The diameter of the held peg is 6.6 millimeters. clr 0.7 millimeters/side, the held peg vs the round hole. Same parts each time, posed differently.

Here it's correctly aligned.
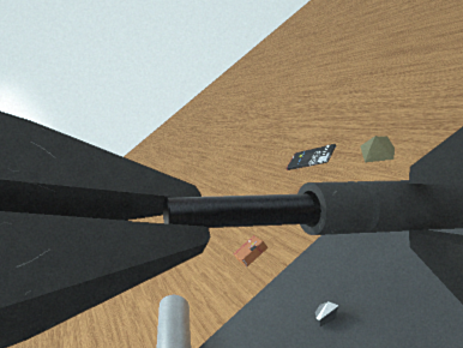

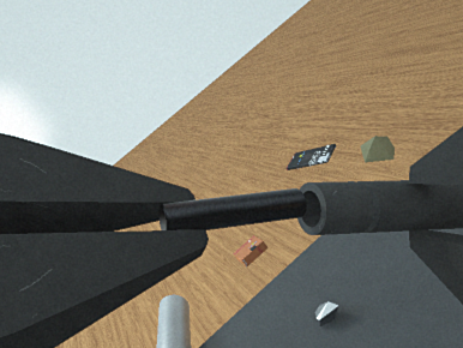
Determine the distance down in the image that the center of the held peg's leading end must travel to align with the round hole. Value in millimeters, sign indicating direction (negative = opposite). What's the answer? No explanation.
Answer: +1
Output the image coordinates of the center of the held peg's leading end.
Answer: [298, 202]
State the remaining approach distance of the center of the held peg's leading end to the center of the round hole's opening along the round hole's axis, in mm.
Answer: 1 mm

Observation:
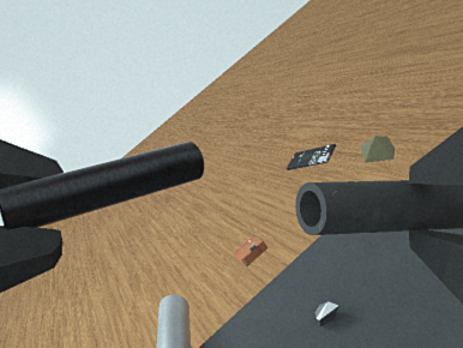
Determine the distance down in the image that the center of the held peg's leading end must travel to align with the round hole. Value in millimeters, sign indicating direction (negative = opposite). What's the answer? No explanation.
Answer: +10
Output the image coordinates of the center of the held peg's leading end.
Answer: [194, 160]
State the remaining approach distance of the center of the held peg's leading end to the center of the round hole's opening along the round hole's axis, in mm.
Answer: 29 mm

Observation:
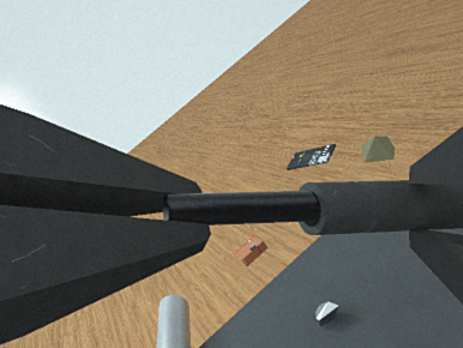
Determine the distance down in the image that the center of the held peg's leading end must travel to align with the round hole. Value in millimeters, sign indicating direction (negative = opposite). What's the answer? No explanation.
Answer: +1
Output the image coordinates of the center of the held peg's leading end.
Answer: [309, 205]
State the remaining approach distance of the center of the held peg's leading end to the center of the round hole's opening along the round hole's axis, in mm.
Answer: 1 mm

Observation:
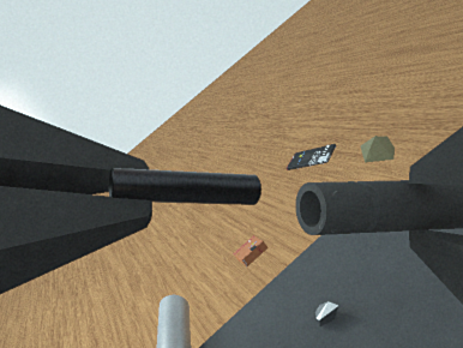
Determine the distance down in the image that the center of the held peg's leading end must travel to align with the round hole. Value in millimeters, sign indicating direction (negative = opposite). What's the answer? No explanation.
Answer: +4
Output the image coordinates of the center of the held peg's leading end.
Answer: [254, 189]
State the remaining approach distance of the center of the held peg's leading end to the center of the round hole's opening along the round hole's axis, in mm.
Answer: 12 mm

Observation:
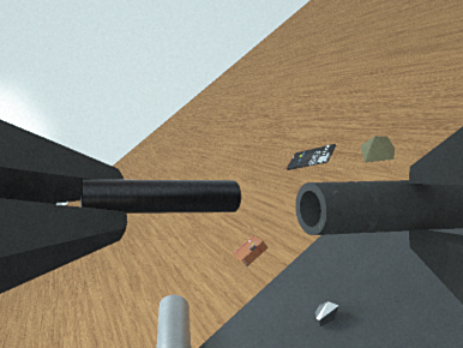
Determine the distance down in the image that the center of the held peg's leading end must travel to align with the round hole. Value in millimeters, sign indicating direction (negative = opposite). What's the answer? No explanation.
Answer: +3
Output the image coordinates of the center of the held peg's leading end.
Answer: [235, 196]
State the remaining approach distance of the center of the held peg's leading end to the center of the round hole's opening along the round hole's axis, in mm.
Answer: 18 mm

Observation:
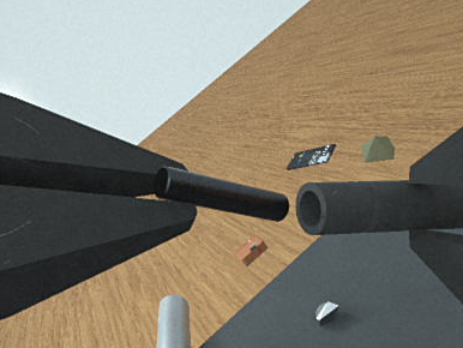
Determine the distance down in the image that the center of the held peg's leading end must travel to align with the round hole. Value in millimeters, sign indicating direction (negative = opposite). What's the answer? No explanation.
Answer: 0
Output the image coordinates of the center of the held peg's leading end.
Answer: [279, 207]
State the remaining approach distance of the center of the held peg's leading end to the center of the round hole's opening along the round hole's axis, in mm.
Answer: 4 mm

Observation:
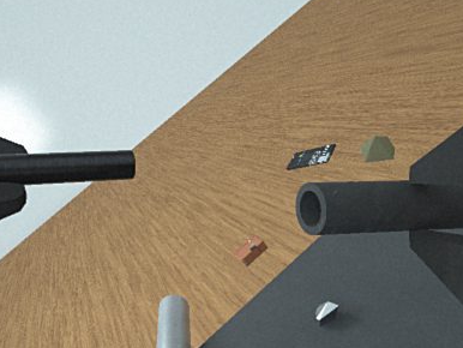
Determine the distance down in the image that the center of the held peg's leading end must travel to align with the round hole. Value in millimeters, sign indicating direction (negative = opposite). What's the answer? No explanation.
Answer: +11
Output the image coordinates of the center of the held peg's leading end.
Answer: [132, 164]
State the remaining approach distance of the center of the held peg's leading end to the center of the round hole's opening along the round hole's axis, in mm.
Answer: 38 mm
